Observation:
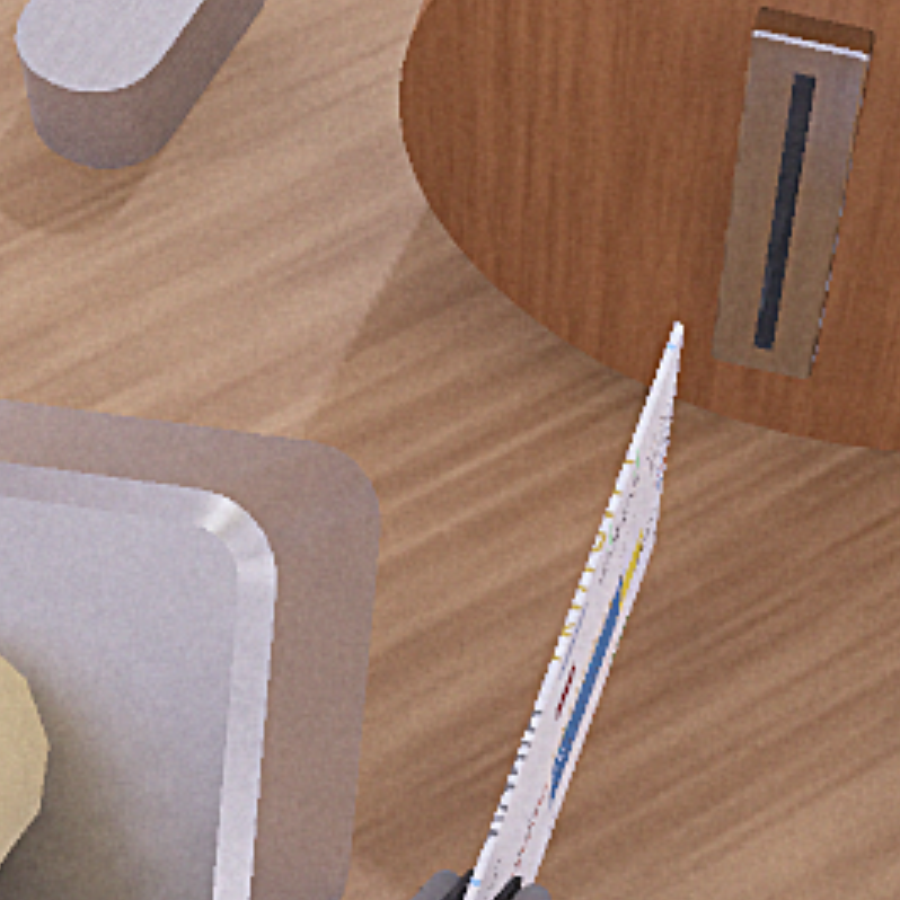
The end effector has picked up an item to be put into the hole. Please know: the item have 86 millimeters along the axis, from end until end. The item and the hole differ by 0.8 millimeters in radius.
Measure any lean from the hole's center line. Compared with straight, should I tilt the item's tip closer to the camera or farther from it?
Farther from the camera.

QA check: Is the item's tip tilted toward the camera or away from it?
The tip is tilted 3° toward the camera.

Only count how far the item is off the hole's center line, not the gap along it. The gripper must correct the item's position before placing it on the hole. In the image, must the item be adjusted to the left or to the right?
To the right

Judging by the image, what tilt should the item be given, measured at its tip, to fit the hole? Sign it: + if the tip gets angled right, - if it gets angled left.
-4°

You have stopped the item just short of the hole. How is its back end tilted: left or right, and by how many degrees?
Left, 4°

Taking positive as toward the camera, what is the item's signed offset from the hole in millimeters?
-6.4 mm

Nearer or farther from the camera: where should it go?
nearer
